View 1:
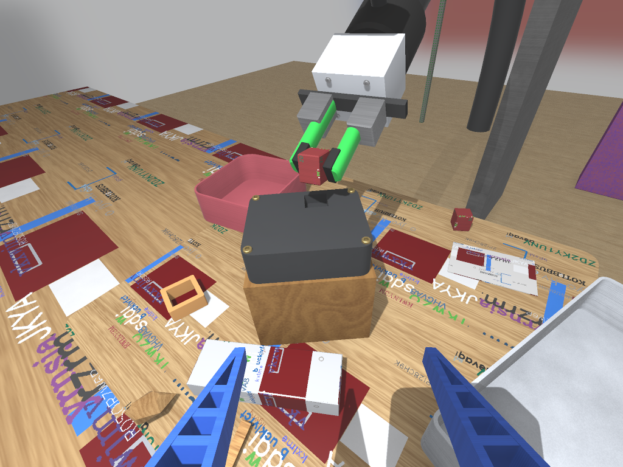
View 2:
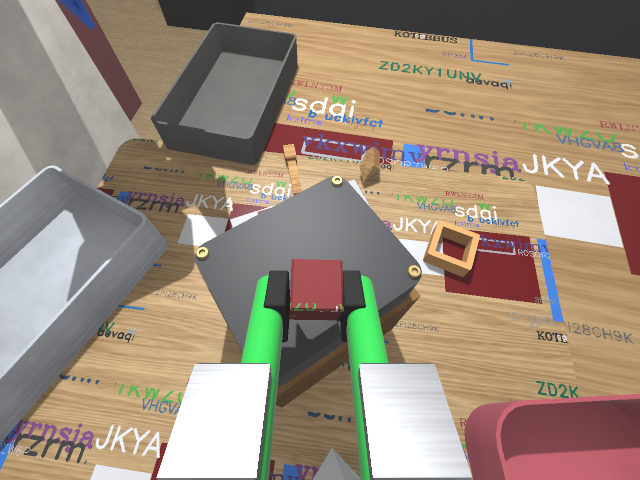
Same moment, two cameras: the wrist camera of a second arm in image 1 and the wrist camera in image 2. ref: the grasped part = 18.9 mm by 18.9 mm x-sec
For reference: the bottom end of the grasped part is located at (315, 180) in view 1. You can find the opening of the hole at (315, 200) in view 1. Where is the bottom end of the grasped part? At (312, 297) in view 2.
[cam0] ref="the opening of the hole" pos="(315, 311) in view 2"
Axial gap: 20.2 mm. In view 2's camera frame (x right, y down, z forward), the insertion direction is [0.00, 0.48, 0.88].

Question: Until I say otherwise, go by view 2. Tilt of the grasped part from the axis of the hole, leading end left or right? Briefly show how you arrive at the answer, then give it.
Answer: Leading end at (312, 297)
20 mm back along its center line: (316, 286)
If it were straight, that would be at (312, 280)
The difference has a component of 4.1 px right
At about 2.71 px/mm, that's 4.1 / 2.71 = 1.5 mm
Its tail end leans asin(1.5 / 20) = 4° that way, so its leading end points left
=> Left

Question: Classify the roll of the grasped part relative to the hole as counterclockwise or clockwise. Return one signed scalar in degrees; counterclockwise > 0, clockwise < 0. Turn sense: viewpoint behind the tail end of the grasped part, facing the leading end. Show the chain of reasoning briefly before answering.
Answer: Across its leading end, its midline runs from (292, 297) to (332, 297)
Matched to the hole, that would run from (295, 308) to (329, 286)
So it's rolled about 33° clockwise
=> -33

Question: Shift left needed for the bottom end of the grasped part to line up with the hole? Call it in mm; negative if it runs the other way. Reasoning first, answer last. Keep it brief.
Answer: Leading end at (312, 297), hole at (315, 311)
Gap along the axis ≈ 20.2 mm
Pushed straight in, it lands at (312, 310)
Its miss has a component of 2.6 px left
Scale that way ≈ 2.11 px/mm
Offset = 2.6 / 2.11 = 1.2 mm
=> -1.2

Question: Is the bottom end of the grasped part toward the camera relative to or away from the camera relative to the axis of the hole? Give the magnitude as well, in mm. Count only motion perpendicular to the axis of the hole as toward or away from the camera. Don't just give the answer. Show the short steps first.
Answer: View 2: leading end at (312, 297), hole at (315, 311)
View 1: leading end at (315, 180), hole at (315, 200)
Let g be the gap along the axis, d the offset away from view 2's camera, and s the offset to the right in view 2
s ≈ -1.3 mm
In view 2 it looks 5.9 mm out along the axis: 0.27 g + 0.96 d + 0.01 s = 5.9
In view 1 it looks 16.3 mm out along the axis: 0.83 g - 0.47 d + 0.28 s = 16.3
Solving: g = 20.3 mm, d = 0.4 mm
=> Away, 0.4 mm

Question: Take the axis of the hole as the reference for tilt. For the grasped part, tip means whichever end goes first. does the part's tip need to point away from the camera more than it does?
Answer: no
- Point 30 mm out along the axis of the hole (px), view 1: (314, 168)
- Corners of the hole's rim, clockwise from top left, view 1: (304, 195), (326, 193), (328, 206), (304, 207)
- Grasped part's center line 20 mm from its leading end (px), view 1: (314, 155)
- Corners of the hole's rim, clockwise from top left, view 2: (286, 305), (321, 284), (344, 317), (309, 341)
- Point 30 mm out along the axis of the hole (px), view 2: (315, 290)
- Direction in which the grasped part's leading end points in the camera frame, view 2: [-0.08, 0.38, 0.92]
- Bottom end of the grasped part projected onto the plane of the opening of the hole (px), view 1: (317, 201)
